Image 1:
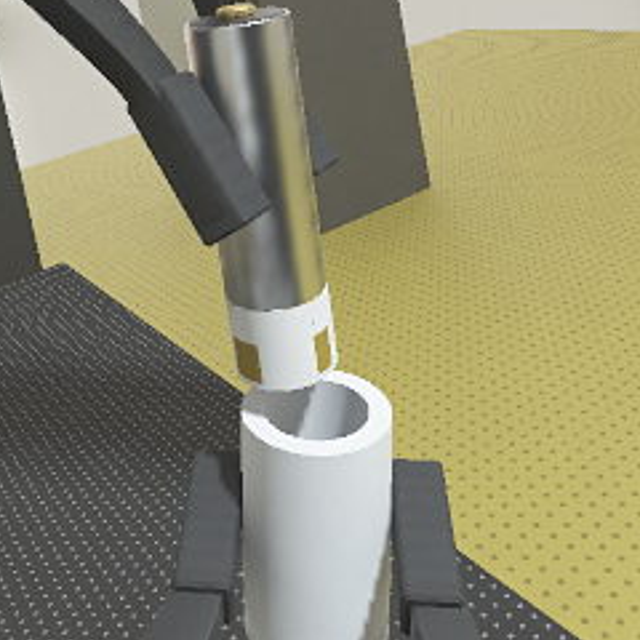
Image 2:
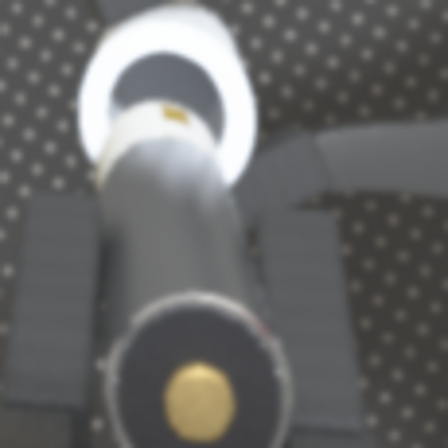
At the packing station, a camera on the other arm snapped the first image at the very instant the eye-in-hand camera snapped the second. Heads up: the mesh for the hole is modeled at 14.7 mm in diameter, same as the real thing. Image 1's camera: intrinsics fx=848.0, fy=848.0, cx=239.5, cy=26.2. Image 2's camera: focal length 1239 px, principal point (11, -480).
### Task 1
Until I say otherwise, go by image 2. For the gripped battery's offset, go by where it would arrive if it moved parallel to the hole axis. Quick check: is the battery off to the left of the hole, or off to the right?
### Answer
It's off to the left.
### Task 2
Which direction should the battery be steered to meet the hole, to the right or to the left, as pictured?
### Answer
It should be steered to the right.
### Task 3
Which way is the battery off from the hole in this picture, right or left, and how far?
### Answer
Left, 1 mm
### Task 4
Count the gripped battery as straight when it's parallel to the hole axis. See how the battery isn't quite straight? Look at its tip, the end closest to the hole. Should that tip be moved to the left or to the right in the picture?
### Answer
Right
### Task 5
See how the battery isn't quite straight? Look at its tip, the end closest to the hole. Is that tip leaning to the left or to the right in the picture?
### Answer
Left
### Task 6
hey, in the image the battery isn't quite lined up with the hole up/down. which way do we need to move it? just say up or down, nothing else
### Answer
up
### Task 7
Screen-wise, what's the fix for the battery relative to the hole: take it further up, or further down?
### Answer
Take it further up on the screen.
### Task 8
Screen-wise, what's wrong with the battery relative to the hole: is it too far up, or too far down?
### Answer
It's too far down on the screen.
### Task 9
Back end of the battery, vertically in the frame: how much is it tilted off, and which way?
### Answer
6°, down
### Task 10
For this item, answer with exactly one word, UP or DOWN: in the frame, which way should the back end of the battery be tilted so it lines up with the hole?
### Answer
UP
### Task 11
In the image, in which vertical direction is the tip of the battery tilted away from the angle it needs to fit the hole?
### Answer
Up
